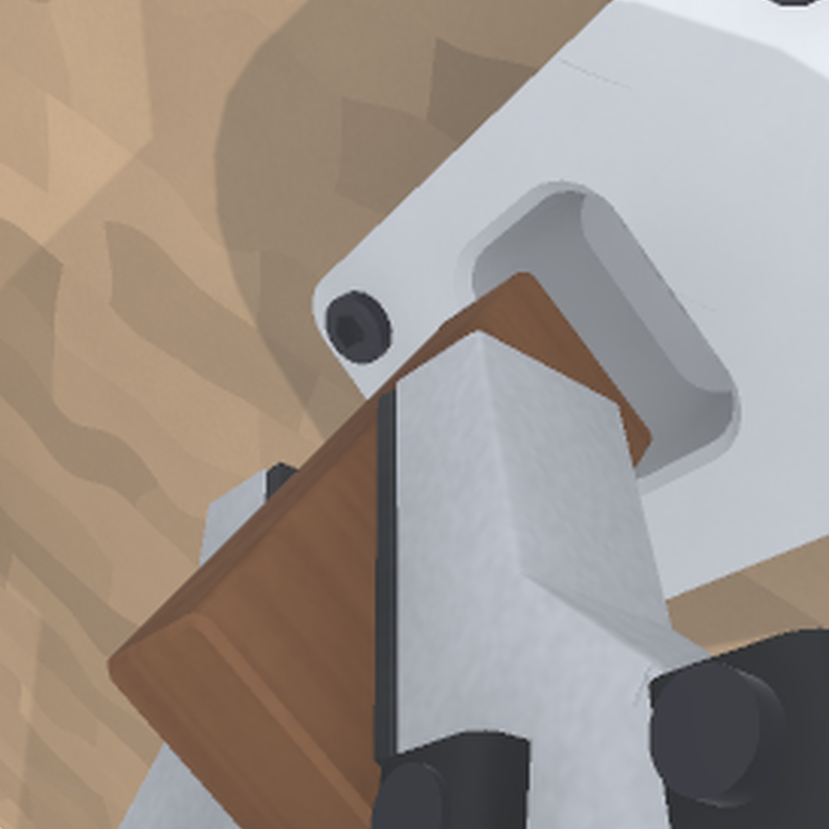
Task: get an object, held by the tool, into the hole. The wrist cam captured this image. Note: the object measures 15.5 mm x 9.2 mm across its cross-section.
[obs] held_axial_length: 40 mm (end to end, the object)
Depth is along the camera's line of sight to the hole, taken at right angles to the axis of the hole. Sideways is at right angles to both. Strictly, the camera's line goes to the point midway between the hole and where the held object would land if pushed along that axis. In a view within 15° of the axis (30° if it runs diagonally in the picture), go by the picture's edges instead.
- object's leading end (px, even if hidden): (547, 380)
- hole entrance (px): (589, 347)
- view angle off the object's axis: 35.3 degrees
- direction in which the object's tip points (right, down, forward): [0.45, -0.51, 0.73]

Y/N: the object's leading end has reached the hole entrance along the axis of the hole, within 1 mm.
no
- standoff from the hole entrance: 8 mm
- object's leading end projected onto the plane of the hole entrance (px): (603, 337)
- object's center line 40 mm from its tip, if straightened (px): (132, 697)

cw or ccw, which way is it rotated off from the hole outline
cw

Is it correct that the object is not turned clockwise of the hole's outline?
No

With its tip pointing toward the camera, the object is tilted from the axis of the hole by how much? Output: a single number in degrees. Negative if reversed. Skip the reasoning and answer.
-7.0

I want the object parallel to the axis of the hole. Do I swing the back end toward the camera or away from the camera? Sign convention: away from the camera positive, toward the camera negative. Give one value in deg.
7.0

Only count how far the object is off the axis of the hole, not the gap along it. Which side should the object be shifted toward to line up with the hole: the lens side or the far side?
the far side

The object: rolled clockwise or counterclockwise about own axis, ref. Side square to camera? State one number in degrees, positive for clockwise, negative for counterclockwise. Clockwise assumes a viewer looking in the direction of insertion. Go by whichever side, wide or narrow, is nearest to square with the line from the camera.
17.9

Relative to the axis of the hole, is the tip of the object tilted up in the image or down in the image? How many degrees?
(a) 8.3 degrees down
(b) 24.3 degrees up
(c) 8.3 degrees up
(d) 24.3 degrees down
c

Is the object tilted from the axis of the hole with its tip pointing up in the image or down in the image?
up
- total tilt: 10.8 degrees
